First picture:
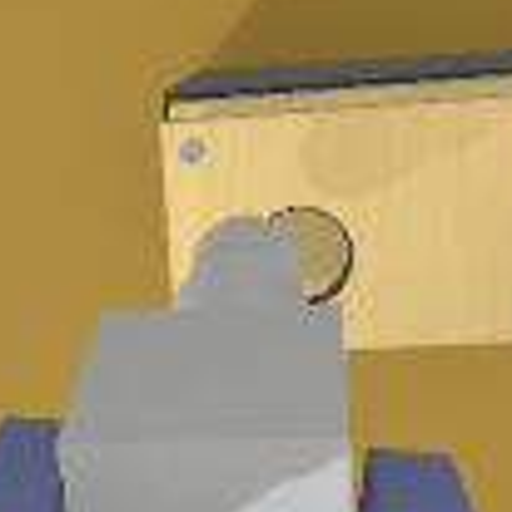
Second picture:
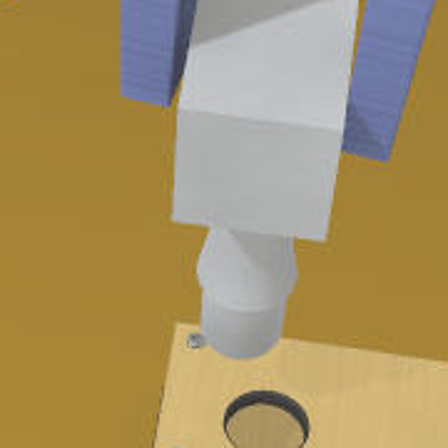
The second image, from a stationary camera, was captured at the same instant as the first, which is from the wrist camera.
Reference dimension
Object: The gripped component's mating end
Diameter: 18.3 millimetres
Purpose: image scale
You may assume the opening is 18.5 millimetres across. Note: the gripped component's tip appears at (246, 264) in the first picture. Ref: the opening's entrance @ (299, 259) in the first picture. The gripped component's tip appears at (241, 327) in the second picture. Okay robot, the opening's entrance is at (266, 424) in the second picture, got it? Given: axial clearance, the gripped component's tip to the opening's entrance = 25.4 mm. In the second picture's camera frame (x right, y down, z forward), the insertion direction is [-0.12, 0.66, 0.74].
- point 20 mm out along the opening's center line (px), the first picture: (301, 289)
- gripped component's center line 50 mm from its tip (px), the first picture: (230, 401)
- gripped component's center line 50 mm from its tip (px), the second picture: (256, 188)
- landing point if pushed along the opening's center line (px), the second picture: (230, 396)
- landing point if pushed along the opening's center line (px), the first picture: (249, 228)
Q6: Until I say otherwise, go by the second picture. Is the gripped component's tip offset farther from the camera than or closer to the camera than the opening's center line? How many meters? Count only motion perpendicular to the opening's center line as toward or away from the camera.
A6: farther, 0.006 m
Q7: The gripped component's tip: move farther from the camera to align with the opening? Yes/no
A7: no
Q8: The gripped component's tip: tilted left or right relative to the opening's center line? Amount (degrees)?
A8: right, 1°
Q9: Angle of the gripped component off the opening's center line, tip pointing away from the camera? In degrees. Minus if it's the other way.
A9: +6
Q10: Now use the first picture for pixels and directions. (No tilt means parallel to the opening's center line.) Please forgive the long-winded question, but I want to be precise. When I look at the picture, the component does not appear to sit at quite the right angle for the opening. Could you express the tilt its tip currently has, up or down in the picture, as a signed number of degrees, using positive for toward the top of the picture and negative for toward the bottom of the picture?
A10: +6°
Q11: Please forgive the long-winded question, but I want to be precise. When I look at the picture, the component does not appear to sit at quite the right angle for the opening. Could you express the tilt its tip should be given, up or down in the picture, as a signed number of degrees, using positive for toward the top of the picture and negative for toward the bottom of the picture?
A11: -6°
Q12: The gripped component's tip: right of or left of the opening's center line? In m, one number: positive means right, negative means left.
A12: -0.010
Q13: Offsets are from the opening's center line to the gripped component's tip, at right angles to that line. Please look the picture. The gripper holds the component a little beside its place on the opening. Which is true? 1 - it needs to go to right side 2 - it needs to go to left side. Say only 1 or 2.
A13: 1
